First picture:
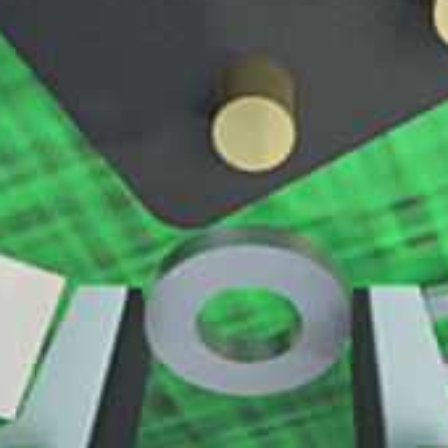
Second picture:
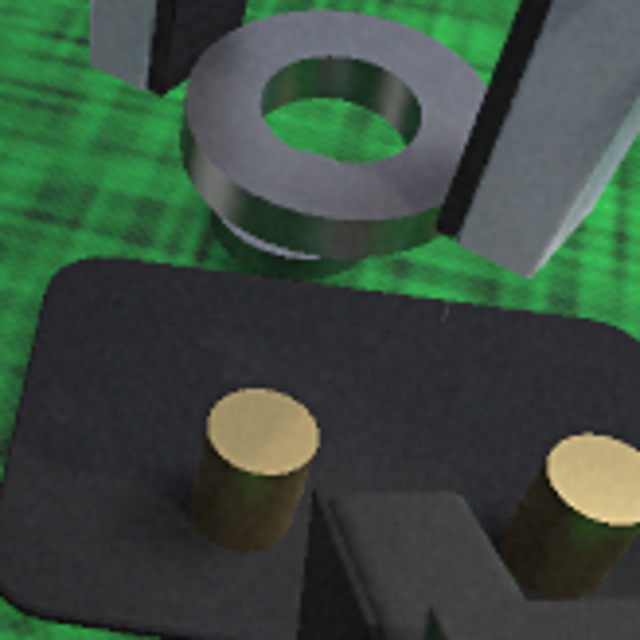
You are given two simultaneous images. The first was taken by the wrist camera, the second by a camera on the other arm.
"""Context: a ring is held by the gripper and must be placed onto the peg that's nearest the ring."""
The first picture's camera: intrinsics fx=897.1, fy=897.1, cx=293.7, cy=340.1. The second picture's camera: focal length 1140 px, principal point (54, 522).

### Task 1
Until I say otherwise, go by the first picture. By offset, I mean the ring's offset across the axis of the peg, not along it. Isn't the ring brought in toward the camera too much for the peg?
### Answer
No

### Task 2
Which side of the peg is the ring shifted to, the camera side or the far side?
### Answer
The far side, 3 mm.

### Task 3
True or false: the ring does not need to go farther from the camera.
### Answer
True

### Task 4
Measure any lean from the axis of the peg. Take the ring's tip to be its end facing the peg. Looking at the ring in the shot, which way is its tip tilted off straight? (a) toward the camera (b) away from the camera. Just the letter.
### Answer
a

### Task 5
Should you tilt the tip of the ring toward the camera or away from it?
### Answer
away

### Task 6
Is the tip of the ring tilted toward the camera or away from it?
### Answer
toward
